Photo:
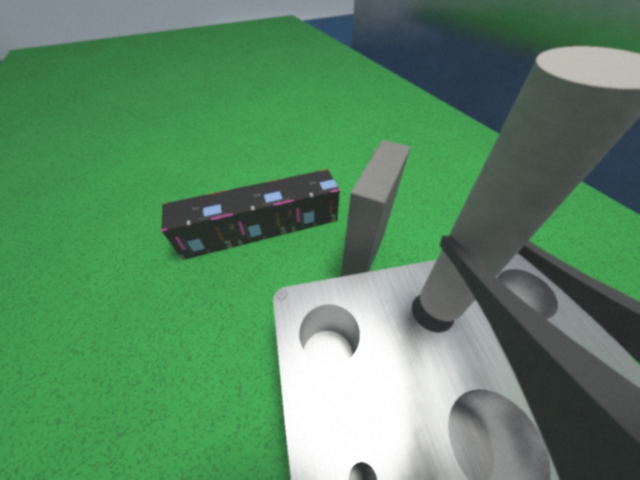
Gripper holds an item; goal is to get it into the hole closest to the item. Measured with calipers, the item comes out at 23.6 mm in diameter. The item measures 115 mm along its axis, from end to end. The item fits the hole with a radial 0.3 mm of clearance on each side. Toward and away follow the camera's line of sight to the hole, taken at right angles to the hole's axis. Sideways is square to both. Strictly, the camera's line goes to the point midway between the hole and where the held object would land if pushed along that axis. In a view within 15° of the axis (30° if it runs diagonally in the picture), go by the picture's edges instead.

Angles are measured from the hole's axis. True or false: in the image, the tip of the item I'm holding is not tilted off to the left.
True

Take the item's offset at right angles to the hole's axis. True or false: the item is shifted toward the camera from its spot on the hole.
False

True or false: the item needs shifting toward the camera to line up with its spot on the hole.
True

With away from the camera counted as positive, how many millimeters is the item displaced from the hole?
3.8 mm
